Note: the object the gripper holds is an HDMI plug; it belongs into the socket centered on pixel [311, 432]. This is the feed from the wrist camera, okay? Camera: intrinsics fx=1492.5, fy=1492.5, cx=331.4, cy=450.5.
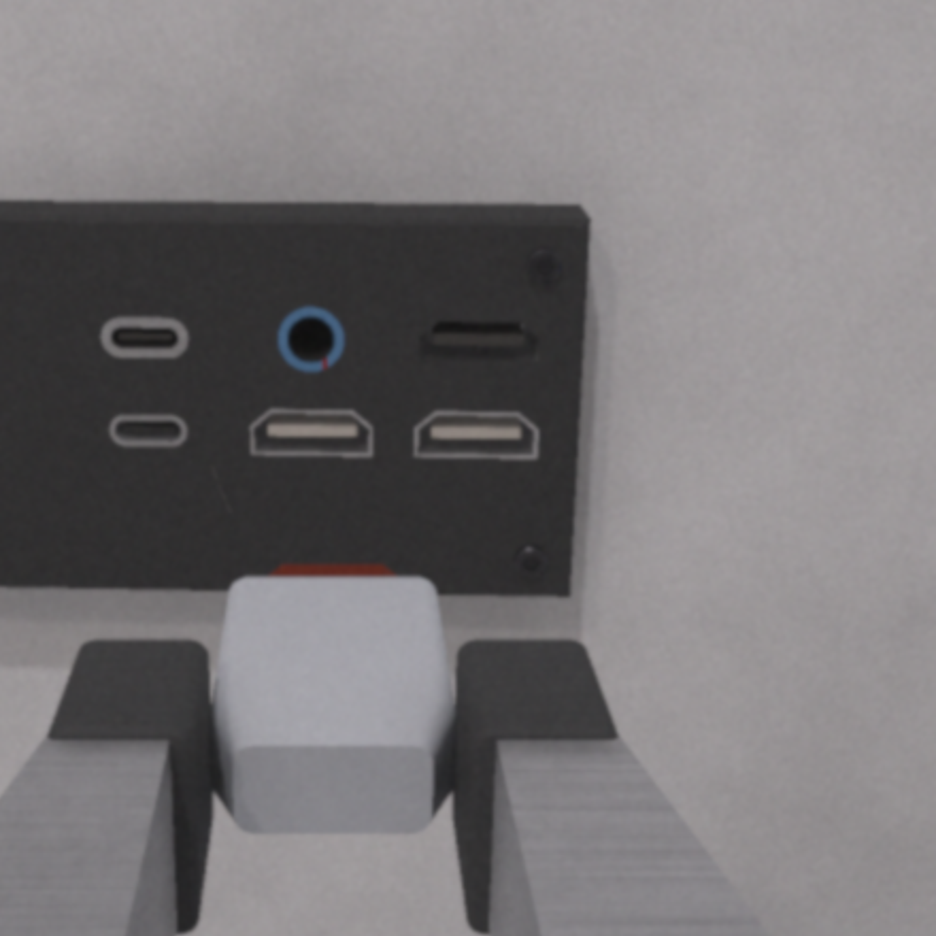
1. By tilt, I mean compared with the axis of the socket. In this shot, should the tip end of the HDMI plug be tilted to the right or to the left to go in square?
It should be tilted to the right.

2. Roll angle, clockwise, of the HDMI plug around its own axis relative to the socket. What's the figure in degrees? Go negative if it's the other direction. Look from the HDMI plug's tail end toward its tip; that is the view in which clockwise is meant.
0.0

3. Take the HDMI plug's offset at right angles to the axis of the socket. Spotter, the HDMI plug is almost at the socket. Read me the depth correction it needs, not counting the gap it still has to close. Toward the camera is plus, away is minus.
+1.4 mm

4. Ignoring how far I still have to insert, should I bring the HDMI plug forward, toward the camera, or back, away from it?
I should bring it forward.

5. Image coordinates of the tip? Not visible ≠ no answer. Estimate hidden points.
[332, 584]

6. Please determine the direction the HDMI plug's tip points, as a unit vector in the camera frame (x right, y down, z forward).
[0.00, -0.31, 0.95]

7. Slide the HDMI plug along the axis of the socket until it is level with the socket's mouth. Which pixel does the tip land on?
[347, 448]

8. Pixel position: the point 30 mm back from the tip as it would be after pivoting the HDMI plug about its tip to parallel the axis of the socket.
[316, 732]
